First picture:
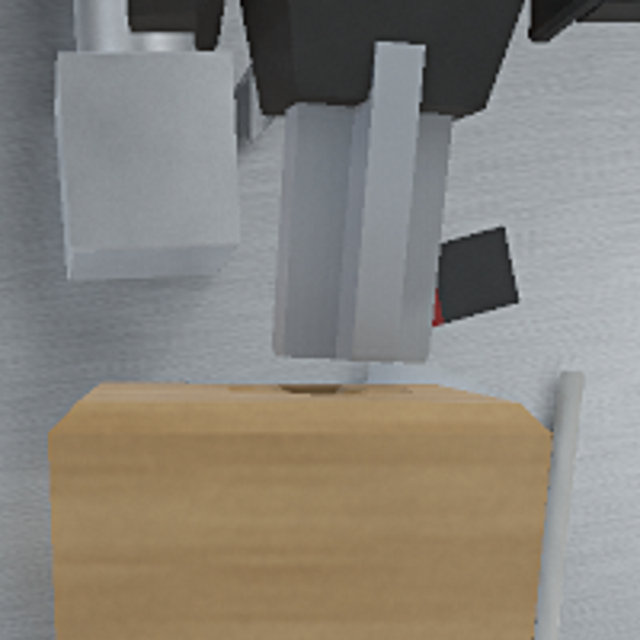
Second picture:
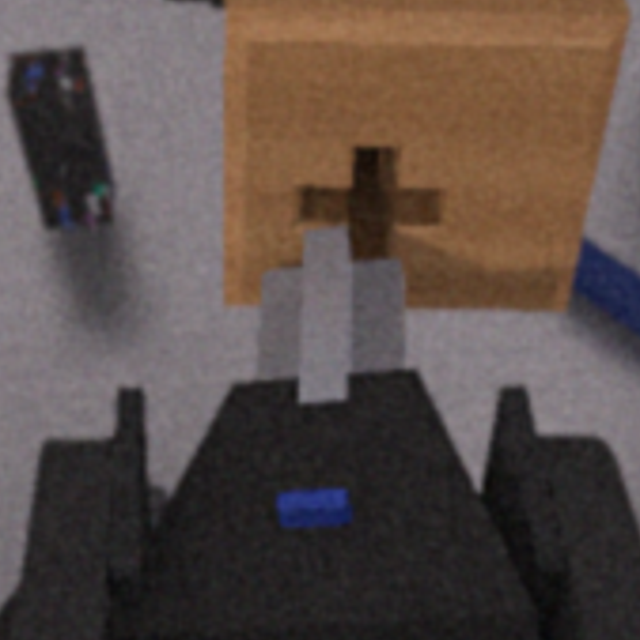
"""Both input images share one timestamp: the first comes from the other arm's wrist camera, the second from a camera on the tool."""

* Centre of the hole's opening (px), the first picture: (318, 389)
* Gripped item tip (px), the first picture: (349, 359)
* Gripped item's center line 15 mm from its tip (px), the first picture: (369, 113)
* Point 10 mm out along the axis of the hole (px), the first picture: (324, 221)
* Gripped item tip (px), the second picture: (333, 279)
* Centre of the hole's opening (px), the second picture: (372, 211)
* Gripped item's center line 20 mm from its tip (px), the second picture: (331, 477)
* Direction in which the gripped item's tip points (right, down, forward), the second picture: [0.04, -0.69, 0.72]
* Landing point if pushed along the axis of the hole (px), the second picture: (332, 264)
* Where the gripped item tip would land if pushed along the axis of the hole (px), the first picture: (348, 386)

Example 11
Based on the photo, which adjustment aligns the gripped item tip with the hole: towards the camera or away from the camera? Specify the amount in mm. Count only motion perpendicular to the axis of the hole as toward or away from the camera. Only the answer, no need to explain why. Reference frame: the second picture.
5 mm towards

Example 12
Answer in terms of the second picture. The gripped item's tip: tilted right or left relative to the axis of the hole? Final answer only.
Right

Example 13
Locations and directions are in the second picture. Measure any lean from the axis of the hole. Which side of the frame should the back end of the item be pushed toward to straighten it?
Right

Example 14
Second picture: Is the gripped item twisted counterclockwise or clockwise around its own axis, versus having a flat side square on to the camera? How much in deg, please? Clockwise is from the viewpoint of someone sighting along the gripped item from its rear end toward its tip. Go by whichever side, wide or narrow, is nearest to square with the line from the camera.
7° counterclockwise

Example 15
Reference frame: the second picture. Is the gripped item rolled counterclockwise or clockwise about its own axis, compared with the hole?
Counterclockwise

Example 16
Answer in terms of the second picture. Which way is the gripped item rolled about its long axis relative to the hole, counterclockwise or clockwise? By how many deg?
10° counterclockwise

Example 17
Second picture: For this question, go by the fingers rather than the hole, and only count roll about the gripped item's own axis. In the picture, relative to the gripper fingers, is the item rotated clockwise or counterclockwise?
It's rotated counterclockwise.

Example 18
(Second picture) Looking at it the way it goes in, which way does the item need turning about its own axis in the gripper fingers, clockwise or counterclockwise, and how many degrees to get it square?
10° clockwise

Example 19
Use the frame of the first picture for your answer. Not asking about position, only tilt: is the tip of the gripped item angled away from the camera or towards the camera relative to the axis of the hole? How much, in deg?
0°
